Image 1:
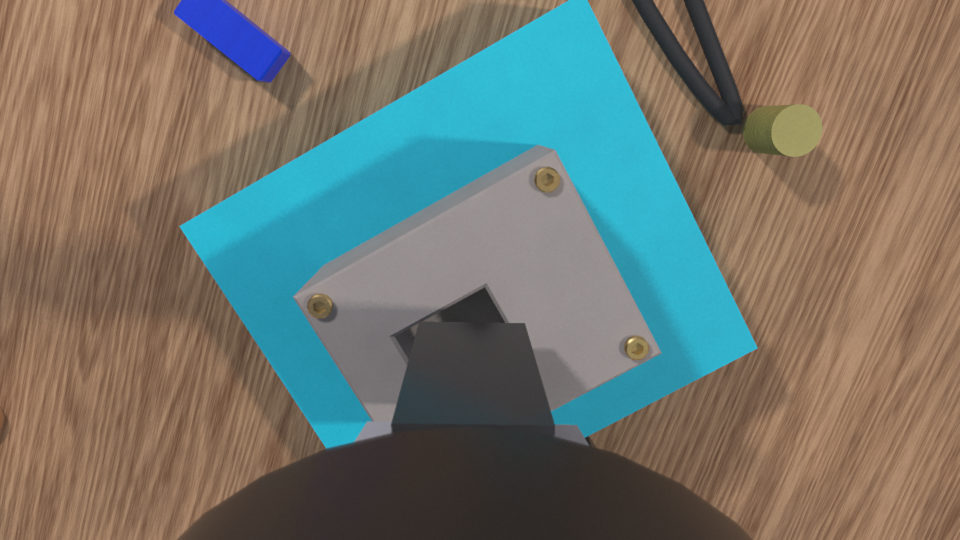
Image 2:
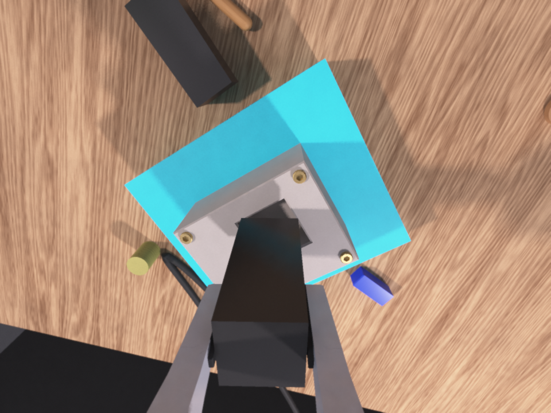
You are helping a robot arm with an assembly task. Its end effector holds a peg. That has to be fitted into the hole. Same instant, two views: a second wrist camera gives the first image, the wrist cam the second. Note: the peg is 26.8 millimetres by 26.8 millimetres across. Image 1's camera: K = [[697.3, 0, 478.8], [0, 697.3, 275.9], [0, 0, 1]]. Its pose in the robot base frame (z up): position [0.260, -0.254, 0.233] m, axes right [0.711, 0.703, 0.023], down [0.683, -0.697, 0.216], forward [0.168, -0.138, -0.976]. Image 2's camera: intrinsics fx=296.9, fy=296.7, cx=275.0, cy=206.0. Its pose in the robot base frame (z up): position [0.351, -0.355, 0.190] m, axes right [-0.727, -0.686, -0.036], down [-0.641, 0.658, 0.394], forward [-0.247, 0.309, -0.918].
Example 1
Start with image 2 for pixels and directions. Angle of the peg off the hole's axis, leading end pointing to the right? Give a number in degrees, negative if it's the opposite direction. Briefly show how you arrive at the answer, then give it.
Leading end at (269, 242)
50 mm back along its center line: (263, 320)
If it were straight, that would be at (262, 318)
The difference has a component of 1.8 px to the right
At about 2.99 px/mm, that's 1.8 / 2.99 = 0.6 mm
Its back end leans asin(0.6 / 50) = 1° that way, so its leading end points to the left
Answer: -1
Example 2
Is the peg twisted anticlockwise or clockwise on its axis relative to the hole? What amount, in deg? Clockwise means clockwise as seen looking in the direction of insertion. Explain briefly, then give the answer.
Across its leading end, its midline runs from (242, 242) to (297, 242)
Matched to the hole, that would run from (246, 254) to (294, 230)
So it's rolled about 30° clockwise
Answer: clockwise, 30°
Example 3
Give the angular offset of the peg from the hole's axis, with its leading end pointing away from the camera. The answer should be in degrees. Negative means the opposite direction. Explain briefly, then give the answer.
Leading end at (269, 242)
50 mm back along its center line: (263, 320)
If it were straight, that would be at (262, 318)
The difference has a component of 2.1 px further from the camera
At about 2.29 px/mm, that's 2.1 / 2.29 = 0.9 mm
Its back end leans asin(0.9 / 50) = 1° that way, so its leading end points nearer to the camera
Answer: -1
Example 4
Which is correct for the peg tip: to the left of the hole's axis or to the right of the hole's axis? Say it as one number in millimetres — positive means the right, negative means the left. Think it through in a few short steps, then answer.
Leading end at (269, 242), hole at (274, 233)
Gap along the axis ≈ 11.1 mm
Pushed straight in, it lands at (271, 231)
Its miss has a component of 3.1 px to the left
Scale that way ≈ 1.91 px/mm
Offset = 3.1 / 1.91 = 1.6 mm
Answer: -1.6
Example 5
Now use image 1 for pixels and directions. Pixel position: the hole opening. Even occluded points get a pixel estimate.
(464, 356)
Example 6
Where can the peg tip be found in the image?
(471, 372)
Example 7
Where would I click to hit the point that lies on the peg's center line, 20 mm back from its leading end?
(471, 401)
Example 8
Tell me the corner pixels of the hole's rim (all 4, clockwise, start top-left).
(394, 337), (485, 287), (534, 374), (445, 421)
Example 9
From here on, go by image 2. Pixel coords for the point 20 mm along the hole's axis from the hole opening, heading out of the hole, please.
(272, 253)
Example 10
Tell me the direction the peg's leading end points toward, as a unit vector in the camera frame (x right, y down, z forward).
[0.03, -0.41, 0.91]
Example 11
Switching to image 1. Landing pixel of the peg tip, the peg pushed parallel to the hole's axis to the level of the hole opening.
(470, 358)
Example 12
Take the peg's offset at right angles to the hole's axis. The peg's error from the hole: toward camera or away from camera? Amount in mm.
Away from camera, 0.7 mm.
